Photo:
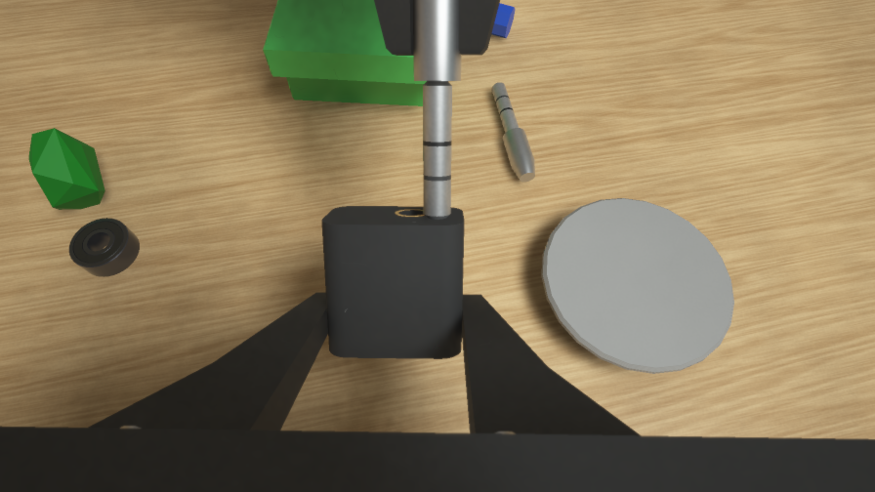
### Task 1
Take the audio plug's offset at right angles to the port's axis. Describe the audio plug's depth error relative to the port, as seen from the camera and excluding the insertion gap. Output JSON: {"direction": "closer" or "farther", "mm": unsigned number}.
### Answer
{"direction": "closer", "mm": 5.4}
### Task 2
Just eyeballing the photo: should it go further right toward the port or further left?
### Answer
It should go further left.
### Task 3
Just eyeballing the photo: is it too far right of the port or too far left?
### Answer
It's too far right.
